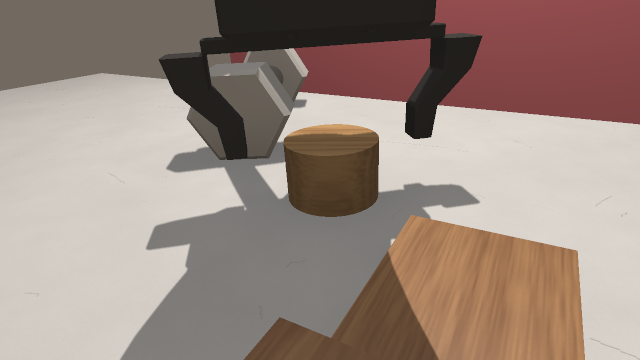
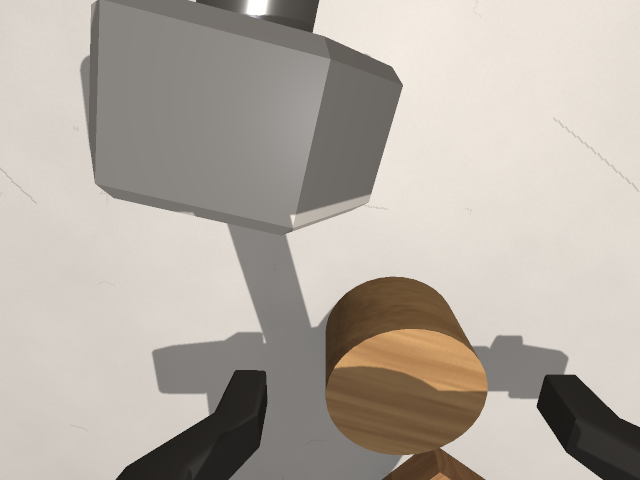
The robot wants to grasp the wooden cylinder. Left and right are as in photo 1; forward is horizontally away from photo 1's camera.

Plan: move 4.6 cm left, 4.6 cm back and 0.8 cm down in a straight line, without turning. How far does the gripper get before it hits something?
About 2.2 cm
